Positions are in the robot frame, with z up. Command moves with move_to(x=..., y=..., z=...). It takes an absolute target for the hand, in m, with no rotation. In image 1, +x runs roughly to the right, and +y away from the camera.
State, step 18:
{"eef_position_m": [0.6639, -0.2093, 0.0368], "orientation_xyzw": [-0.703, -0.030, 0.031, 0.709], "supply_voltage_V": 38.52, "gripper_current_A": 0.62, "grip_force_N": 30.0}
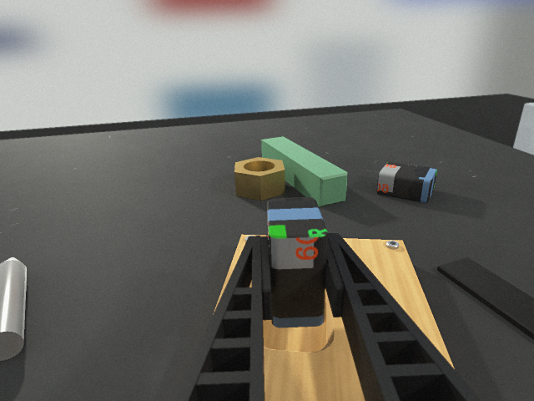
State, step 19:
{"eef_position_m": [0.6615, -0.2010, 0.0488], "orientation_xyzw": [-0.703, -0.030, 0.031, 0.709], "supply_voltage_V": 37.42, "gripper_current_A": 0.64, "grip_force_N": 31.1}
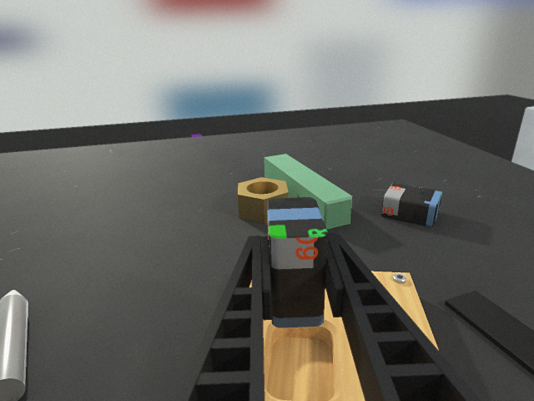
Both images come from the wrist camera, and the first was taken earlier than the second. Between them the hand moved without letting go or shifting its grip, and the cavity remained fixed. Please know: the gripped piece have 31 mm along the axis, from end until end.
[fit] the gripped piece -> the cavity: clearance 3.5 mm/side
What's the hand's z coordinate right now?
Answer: 0.0488 m
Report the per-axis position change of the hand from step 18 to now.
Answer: [-0.0024, 0.0083, 0.0120]
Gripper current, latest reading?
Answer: 0.64 A
